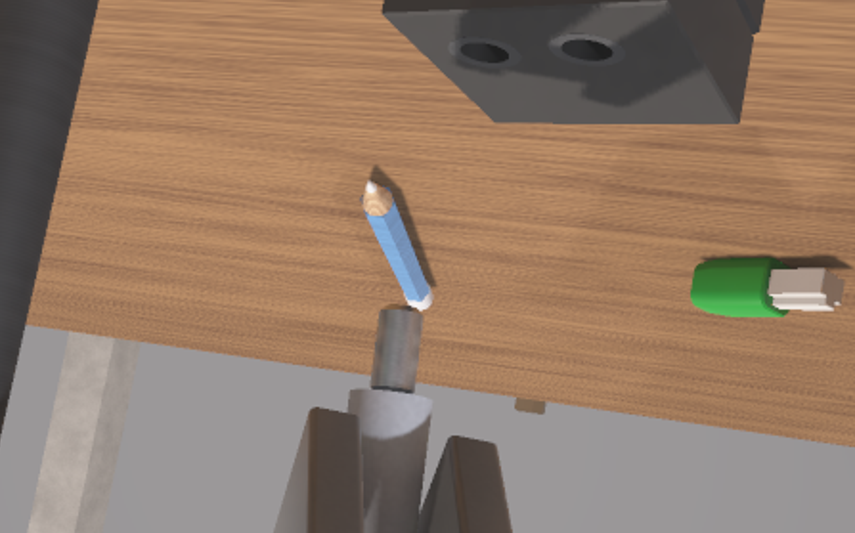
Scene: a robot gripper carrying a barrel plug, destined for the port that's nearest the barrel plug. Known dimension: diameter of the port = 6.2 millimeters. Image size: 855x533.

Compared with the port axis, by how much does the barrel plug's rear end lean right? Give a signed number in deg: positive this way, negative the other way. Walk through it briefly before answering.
Leading end at [402, 307]
20 mm back along its center line: [382, 469]
If it were straight, that would be at [372, 468]
The difference has a component of 10.0 px right
At about 8.28 px/mm, that's 10.0 / 8.28 = 1.2 mm
Its rear end leans asin(1.2 / 20) = 3° that way, so its leading end points left
Answer: 3

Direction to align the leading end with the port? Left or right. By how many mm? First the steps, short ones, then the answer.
Leading end at [402, 307], port at [484, 52]
Gap along the axis ≈ 33.6 mm
Pushed straight in, it lands at [451, 45]
Its miss has a component of 33.8 px left
Scale that way ≈ 8.04 px/mm
Offset = 33.8 / 8.04 = 4.2 mm
Answer: Right, 4.2 mm
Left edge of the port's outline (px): [460, 48]
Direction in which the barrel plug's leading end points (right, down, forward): [0.13, -0.99, 0.09]
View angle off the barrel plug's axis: 79 degrees
